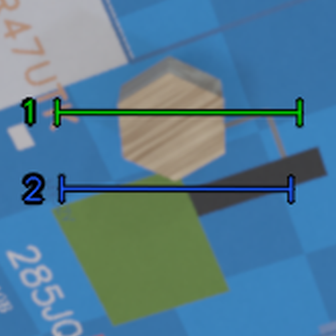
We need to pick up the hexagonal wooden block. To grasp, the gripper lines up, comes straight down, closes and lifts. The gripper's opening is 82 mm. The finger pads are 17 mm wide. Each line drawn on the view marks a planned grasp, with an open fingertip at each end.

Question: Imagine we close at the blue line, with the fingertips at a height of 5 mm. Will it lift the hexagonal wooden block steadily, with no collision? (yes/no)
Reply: no
